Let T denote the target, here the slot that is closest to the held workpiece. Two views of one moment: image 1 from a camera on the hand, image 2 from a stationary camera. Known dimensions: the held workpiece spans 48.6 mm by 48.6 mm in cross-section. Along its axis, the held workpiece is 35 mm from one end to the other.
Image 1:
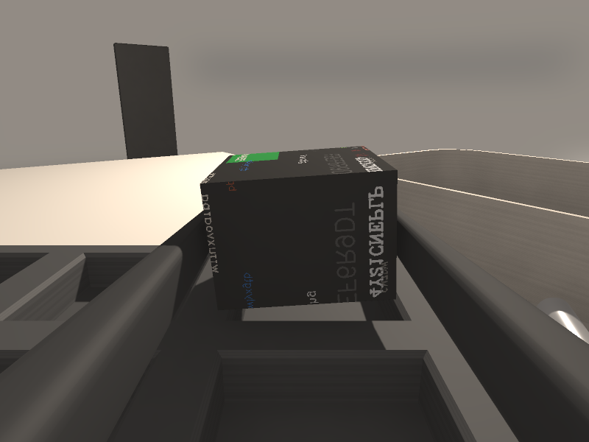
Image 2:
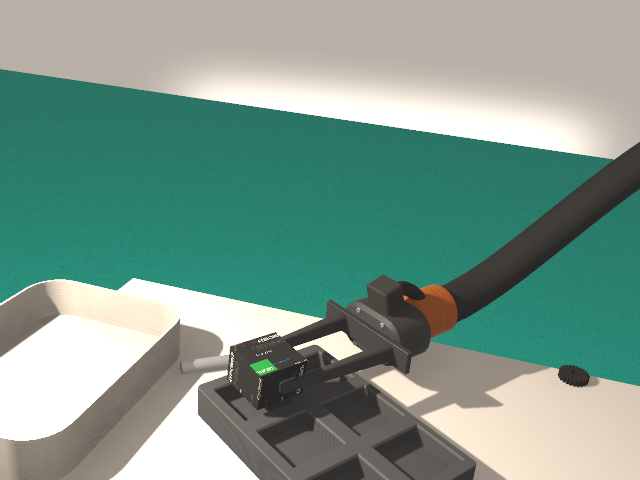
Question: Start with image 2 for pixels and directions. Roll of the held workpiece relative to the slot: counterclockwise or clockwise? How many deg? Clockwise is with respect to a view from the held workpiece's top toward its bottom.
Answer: 0 degrees
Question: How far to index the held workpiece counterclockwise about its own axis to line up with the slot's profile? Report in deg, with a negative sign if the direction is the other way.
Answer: 0
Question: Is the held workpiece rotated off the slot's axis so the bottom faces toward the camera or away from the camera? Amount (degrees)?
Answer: 3 degrees away
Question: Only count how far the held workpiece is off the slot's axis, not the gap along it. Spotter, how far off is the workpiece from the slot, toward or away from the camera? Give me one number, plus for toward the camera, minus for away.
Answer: -1.7 mm
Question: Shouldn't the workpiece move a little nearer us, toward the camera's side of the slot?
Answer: Yes
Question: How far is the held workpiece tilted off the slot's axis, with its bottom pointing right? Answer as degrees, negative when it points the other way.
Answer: -3
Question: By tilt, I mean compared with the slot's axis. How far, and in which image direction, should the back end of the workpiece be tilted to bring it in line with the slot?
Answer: 3° to the left
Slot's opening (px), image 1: (314, 280)
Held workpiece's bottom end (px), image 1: (304, 268)
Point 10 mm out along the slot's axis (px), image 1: (314, 254)
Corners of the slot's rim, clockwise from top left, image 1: (249, 254), (372, 254), (405, 318), (231, 318)
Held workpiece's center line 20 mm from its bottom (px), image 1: (300, 209)
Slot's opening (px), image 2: (254, 394)
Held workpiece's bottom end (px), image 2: (264, 385)
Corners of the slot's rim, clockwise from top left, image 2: (214, 389), (261, 371), (294, 399), (245, 419)
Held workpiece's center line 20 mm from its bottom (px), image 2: (266, 367)
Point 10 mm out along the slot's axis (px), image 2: (254, 385)
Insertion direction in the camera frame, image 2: [-0.08, 0.92, 0.39]
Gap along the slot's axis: 8.3 mm
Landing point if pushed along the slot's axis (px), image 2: (264, 393)
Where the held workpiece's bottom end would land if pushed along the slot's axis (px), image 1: (304, 291)
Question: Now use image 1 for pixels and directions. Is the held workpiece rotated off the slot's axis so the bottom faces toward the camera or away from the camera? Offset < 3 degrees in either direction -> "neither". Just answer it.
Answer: neither
